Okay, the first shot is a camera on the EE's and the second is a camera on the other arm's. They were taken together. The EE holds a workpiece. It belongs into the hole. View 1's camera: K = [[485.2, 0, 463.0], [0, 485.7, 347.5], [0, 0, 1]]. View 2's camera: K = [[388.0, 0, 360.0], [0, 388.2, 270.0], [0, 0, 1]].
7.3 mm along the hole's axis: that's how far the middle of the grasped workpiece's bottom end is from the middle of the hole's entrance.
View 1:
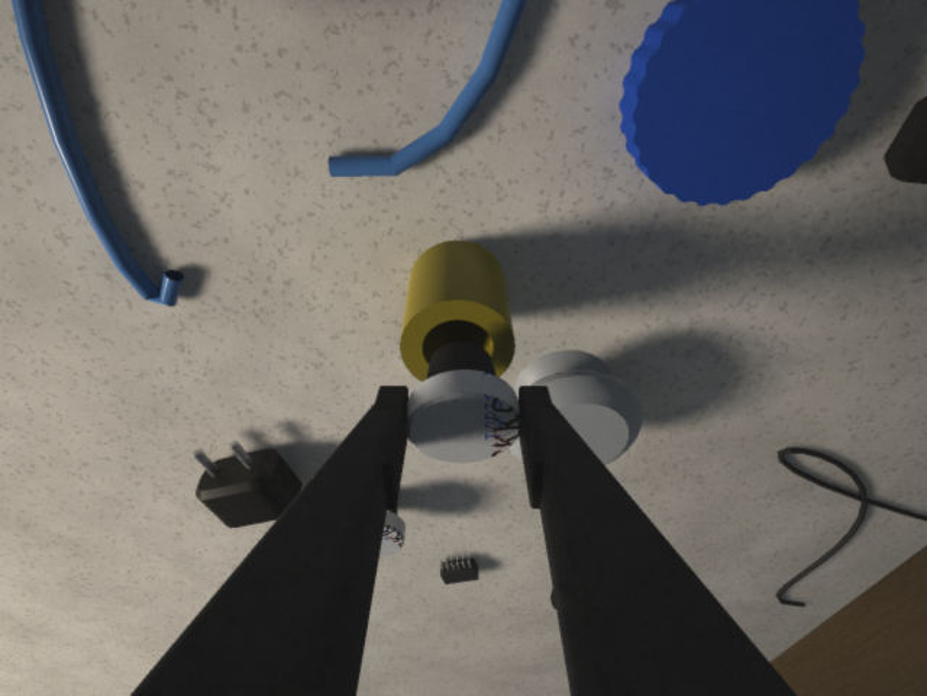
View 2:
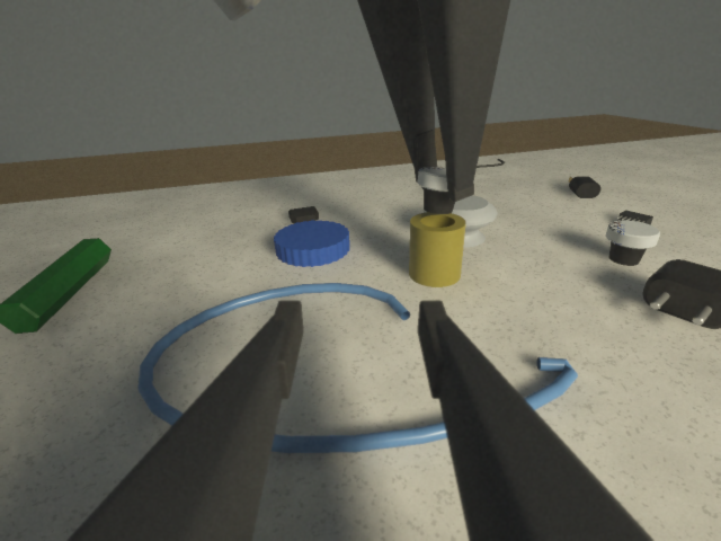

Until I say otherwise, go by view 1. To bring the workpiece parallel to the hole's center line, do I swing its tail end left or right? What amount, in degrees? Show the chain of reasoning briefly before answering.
Leading end at (460, 364)
20 mm back along its center line: (463, 417)
If it were straight, that would be at (461, 411)
The difference has a component of 1.9 px right
At about 3.68 px/mm, that's 1.9 / 3.68 = 0.5 mm
Its tail end leans asin(0.5 / 20) = 1° that way, so its leading end points left
=> left, 1°

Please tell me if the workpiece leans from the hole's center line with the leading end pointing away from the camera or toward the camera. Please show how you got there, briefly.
If it were straight, the workpiece would be seen about 39° from end-on
It's seen about 46° from end-on
Its tail end leans 46 - 39 = 7° away from the camera, so its leading end points toward the camera
=> toward

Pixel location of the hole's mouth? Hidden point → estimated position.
(457, 349)

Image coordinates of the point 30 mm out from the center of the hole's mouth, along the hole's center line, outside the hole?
(458, 418)

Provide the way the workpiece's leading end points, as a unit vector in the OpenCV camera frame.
[-0.04, -0.70, 0.72]

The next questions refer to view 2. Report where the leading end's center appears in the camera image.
(437, 210)

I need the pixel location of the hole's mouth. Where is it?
(437, 221)

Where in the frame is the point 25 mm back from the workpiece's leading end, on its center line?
(443, 171)

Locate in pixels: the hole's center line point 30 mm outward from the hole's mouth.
(440, 176)

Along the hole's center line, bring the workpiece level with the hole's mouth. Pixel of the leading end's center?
(437, 220)

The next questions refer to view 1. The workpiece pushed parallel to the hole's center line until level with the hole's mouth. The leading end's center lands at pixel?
(460, 349)

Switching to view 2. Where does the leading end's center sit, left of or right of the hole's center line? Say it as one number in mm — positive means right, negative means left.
-0.4
